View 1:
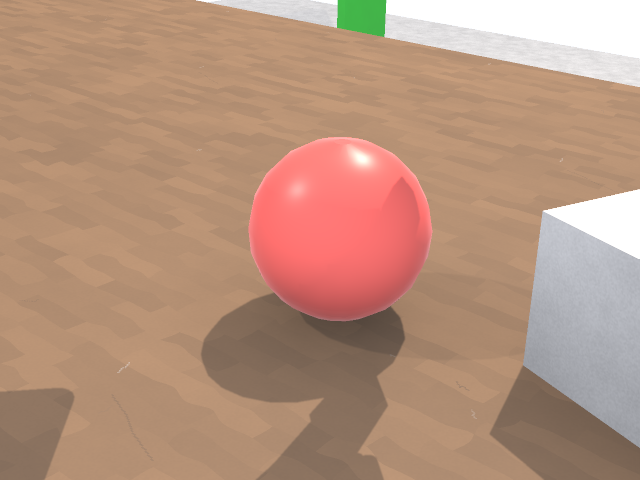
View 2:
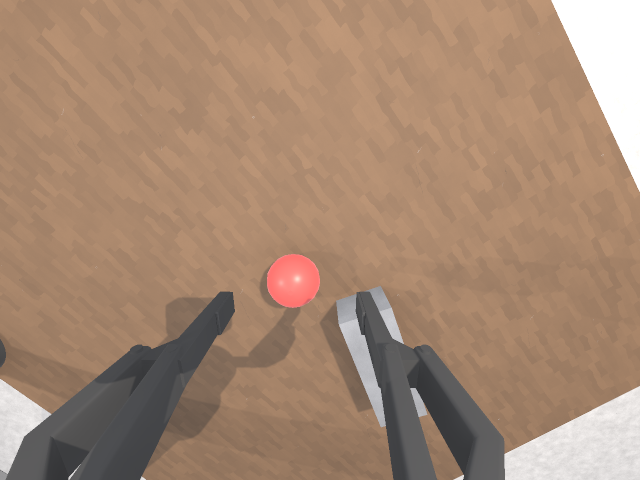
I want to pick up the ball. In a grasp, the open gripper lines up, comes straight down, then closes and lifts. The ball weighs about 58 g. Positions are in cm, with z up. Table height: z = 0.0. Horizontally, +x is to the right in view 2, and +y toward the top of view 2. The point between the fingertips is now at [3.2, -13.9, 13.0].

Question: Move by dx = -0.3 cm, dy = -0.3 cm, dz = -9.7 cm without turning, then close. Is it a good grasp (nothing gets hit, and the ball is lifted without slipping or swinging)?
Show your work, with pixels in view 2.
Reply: Open fingertips: [262, 255] and [339, 255]
Their height above the table: 3.3 cm
Way in: clear.
The fingers overlap it by 1.3 cm from their tips.
They only catch its edge, so the first finger pushes it aside.
Answer: No

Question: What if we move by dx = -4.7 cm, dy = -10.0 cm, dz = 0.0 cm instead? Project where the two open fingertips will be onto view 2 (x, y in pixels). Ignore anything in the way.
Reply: [185, 417] and [289, 417]

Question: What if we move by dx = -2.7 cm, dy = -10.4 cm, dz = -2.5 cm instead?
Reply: [224, 393] and [316, 393]

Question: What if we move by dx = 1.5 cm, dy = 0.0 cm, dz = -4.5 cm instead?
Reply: [270, 273] and [366, 273]

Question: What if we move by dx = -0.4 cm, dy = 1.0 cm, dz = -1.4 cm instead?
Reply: [233, 278] and [347, 278]
